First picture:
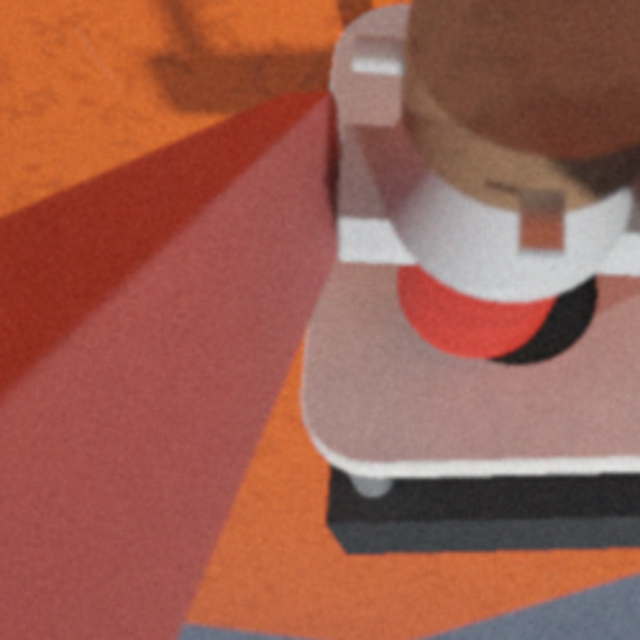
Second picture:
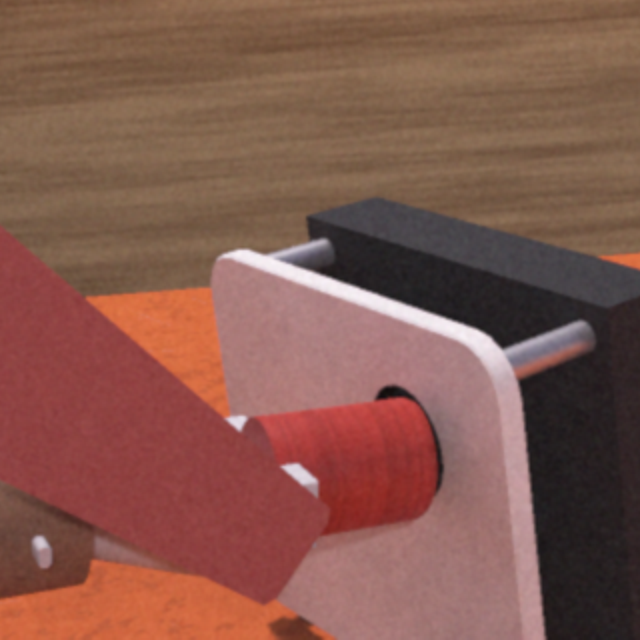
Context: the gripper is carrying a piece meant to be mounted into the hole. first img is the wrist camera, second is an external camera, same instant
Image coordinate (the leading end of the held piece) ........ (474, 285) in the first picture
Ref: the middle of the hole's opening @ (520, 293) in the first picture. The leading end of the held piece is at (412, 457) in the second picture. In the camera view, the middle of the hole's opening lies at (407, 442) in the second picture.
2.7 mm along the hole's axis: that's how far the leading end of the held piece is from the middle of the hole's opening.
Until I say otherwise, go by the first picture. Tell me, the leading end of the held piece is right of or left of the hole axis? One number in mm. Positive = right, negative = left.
-5
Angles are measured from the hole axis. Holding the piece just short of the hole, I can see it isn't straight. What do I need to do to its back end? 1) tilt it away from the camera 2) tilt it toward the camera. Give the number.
1
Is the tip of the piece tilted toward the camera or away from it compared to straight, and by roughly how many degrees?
Away from the camera, 11°
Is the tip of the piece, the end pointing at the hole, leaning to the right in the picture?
No
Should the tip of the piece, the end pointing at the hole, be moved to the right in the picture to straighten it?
Yes
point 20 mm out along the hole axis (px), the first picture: (510, 208)
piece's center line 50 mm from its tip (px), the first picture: (536, 92)
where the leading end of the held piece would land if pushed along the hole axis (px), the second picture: (427, 451)
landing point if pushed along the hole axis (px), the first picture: (476, 295)
